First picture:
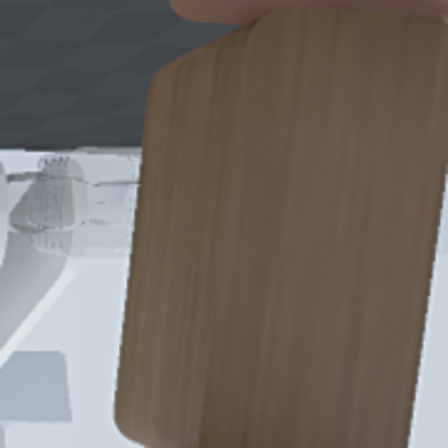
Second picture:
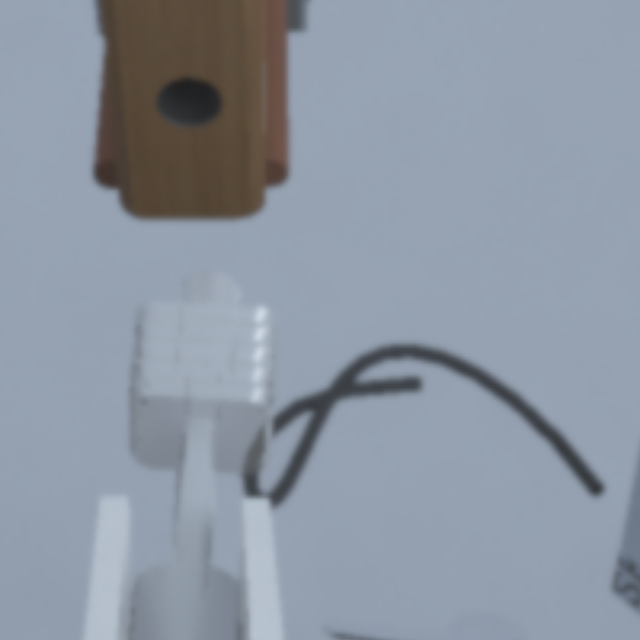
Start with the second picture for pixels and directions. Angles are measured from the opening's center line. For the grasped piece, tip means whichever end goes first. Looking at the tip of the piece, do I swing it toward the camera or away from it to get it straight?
Away
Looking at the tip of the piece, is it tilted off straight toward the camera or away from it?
Toward
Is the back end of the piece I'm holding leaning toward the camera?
No.
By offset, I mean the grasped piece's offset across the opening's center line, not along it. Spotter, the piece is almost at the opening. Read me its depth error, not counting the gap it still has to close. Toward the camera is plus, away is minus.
-8.3 mm
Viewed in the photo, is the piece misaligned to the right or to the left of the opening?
Right
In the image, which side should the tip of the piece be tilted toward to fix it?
Left
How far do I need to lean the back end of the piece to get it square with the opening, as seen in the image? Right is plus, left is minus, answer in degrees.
2°
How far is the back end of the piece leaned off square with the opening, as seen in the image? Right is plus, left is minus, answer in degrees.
-2°
